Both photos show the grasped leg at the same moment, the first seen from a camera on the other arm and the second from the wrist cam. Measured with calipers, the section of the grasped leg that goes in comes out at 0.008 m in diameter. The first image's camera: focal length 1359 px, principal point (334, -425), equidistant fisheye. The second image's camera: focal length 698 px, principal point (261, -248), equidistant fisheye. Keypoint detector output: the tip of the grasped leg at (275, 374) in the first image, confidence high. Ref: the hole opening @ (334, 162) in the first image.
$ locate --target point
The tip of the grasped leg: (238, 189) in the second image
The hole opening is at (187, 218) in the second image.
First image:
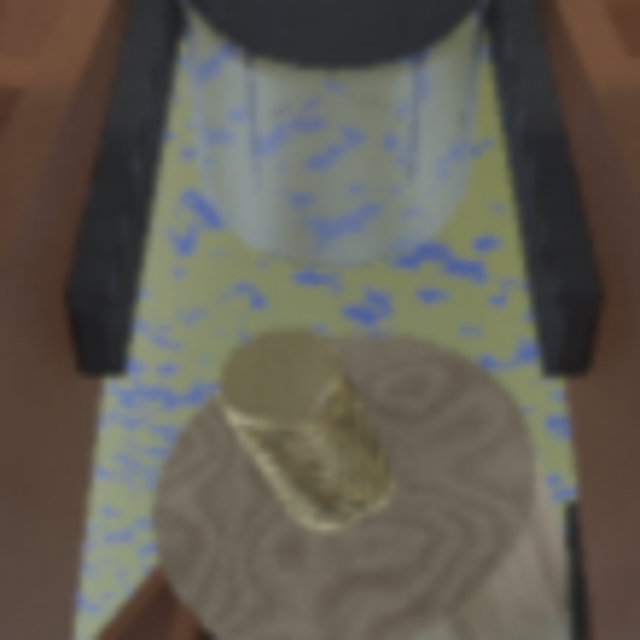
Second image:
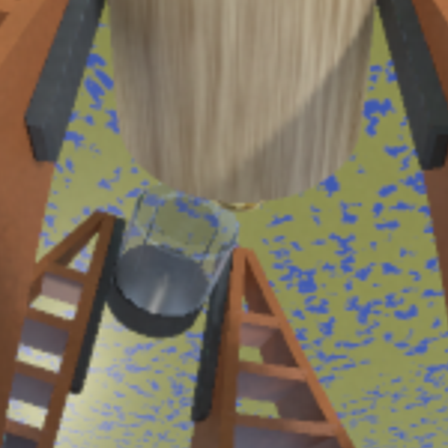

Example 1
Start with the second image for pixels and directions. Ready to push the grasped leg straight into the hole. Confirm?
No. Tilt the grasped leg's tail end 14 degrees right and 9 degrees to the far side, pivoting on its leading end. Move the grasped leg 4.7 mm left and 5.3 mm to the far side. Then guide it straight in.
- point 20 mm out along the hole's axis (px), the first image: (334, 337)
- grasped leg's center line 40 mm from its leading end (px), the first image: (423, 624)
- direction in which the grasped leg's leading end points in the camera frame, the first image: [-0.27, -0.90, -0.35]
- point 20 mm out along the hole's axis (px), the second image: (226, 120)
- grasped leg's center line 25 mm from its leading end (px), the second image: (241, 38)
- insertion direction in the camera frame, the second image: [-0.30, 0.94, 0.15]
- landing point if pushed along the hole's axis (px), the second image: (208, 255)
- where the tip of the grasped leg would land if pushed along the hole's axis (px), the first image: (267, 250)

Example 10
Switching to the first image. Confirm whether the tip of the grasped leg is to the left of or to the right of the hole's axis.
left

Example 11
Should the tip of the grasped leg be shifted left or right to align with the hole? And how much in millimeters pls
right, 3.8 mm
